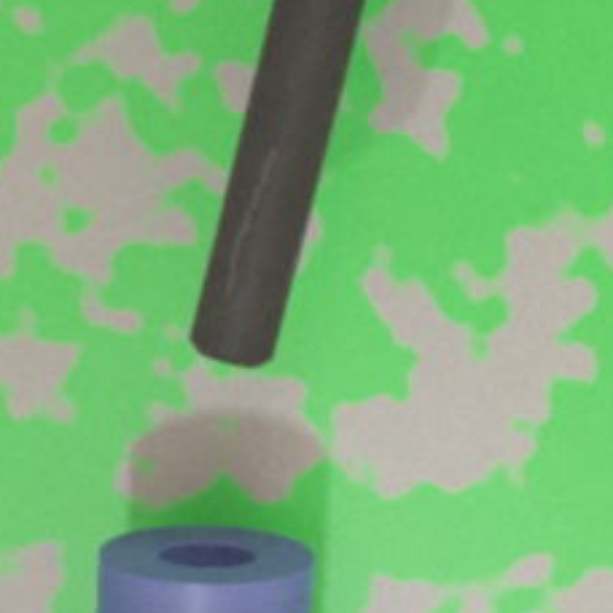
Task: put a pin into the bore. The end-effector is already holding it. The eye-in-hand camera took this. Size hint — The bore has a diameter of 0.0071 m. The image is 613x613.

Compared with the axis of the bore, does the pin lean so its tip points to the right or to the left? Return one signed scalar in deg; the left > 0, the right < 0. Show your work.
Tip at (228, 358)
20 mm back along its center line: (298, 83)
If it were straight, that would be at (240, 74)
The difference has a component of 57.8 px to the right
At about 14.46 px/mm, that's 57.8 / 14.46 = 4.0 mm
Its rear end leans asin(4.0 / 20) = 12° that way, so its tip points to the left
=> +12
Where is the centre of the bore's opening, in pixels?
(207, 552)
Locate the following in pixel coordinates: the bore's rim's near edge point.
(206, 566)
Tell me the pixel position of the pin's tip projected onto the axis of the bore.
(215, 355)
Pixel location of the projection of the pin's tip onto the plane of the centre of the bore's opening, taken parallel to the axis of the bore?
(220, 557)
